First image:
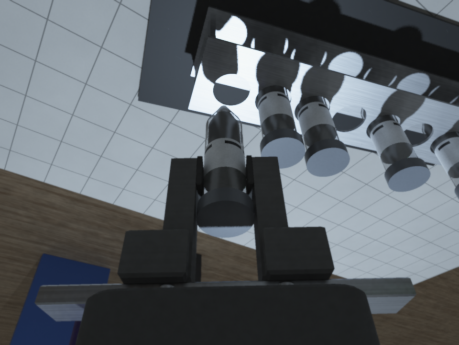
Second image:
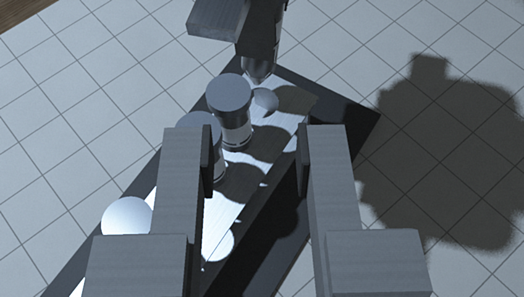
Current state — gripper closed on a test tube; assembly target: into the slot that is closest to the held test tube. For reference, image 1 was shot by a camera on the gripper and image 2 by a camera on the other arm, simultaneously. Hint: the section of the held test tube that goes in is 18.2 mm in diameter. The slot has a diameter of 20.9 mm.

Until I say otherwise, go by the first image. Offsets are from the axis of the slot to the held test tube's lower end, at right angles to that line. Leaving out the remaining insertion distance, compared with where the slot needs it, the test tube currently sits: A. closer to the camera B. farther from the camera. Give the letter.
B
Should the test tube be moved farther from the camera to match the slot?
No
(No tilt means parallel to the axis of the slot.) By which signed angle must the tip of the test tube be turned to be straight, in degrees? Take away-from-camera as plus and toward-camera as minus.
-6°
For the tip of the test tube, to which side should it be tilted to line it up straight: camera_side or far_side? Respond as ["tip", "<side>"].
["tip", "camera_side"]
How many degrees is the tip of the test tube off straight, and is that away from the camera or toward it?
6°, away from the camera
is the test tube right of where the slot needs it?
no
